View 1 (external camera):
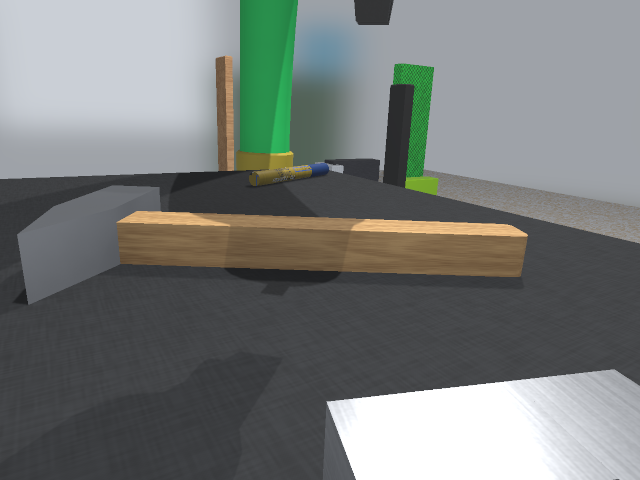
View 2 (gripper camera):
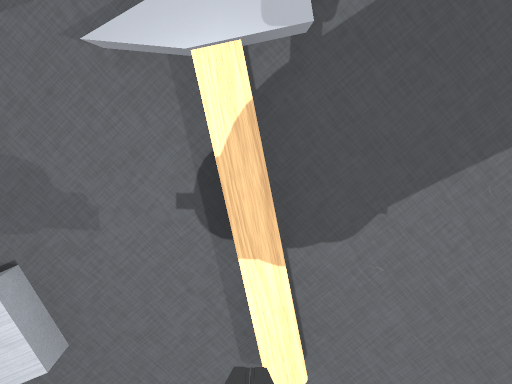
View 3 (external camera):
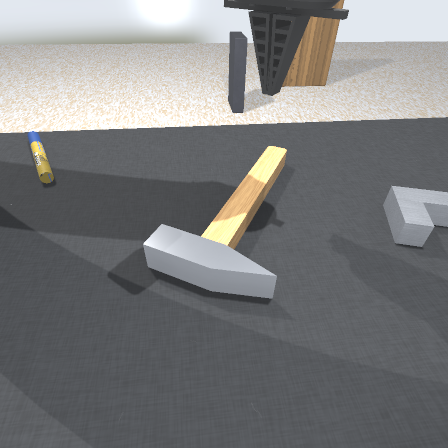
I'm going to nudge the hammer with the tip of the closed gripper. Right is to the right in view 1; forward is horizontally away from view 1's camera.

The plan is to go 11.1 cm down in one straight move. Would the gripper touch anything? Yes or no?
Yes
